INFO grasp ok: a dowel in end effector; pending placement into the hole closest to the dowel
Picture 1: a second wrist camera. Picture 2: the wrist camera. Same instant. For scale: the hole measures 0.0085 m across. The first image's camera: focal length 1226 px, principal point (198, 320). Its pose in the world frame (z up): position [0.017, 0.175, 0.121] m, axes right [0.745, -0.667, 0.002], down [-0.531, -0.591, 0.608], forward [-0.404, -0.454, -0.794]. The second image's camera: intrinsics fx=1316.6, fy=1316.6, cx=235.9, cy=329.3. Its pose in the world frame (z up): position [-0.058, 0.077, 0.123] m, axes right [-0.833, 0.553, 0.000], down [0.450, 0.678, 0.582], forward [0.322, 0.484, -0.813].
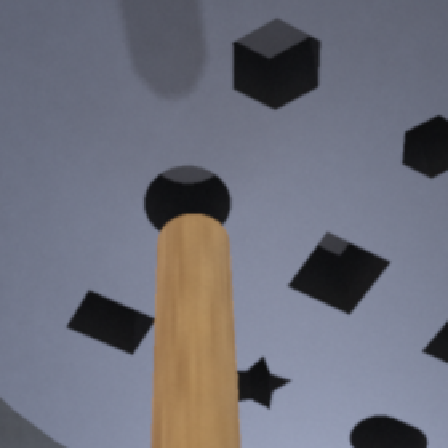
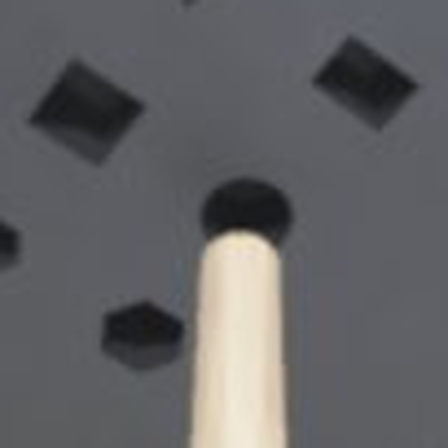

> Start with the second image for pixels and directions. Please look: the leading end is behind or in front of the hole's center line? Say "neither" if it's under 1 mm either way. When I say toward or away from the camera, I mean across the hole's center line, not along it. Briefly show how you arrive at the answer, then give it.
The second image: leading end at (239, 262), hole at (246, 219)
The first image: leading end at (193, 239), hole at (187, 203)
Let g be the gap along the axis, d the offset away from the second image's camera, and s the offset to the right in the second image
s ≈ -0.6 mm
In the second image it looks 3.7 mm out along the axis: 0.51 g + 0.86 d = 3.7
In the first image it looks 3.3 mm out along the axis: 0.53 g - 0.84 d + 0.14 s = 3.3
Solving: g = 6.8 mm, d = 0.3 mm
Answer: neither
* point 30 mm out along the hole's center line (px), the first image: (185, 411)
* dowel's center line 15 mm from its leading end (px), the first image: (194, 340)
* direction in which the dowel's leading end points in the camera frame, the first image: [-0.01, -0.61, 0.79]
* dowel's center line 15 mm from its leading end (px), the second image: (238, 367)
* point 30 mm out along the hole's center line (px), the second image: (249, 432)
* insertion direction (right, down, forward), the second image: [0.00, -0.58, 0.81]
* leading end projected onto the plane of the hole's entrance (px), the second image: (239, 221)
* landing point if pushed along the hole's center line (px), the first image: (193, 200)
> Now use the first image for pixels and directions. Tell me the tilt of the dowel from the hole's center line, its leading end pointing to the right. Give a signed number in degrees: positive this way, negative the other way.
0
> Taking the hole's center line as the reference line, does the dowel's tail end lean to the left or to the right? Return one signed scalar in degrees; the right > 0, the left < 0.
0
